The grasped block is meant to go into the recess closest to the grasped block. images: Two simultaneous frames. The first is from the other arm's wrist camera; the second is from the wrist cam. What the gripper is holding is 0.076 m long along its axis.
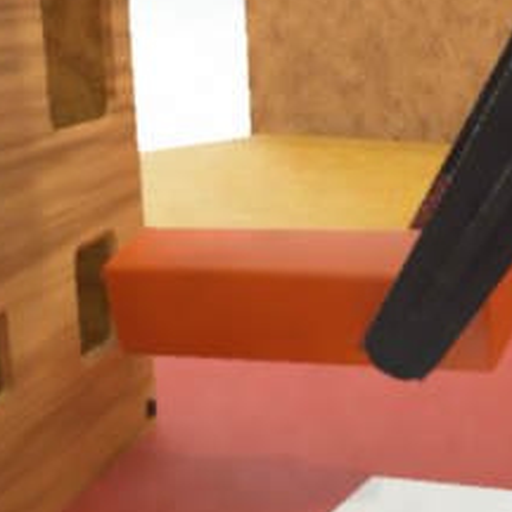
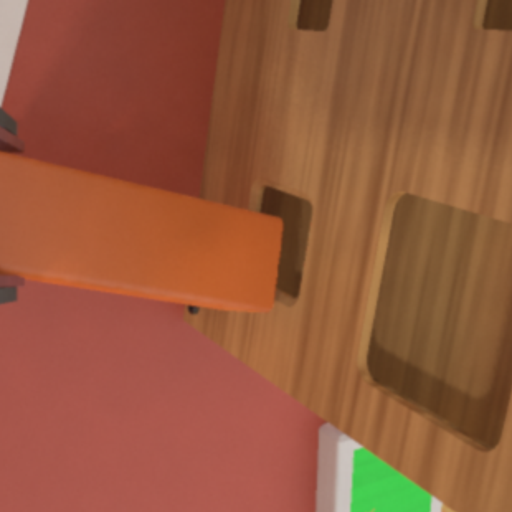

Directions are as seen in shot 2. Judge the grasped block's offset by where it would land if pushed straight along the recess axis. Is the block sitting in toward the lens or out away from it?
out

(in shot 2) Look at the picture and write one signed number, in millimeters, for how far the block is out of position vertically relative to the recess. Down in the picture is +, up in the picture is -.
+5.5 mm

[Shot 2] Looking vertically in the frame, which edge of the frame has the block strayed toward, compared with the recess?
The bottom edge

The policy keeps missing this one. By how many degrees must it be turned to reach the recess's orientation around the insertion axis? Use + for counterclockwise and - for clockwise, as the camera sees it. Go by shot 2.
-15.7°

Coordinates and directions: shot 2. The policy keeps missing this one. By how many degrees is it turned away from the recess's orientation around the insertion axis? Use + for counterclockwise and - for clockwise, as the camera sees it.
15.7°

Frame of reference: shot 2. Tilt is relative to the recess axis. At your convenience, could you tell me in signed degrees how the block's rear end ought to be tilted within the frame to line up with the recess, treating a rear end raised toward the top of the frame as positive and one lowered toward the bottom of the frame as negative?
-8.8°

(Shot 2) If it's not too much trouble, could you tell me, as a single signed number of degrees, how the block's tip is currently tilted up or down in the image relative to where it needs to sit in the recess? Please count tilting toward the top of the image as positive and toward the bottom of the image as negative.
-8.8°

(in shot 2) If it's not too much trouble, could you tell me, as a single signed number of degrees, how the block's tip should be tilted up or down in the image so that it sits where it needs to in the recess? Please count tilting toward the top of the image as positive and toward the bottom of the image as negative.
+8.8°

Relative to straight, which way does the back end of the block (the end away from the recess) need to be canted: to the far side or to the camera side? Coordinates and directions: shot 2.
Far side

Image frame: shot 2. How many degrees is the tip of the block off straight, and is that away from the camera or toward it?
3.2°, away from the camera
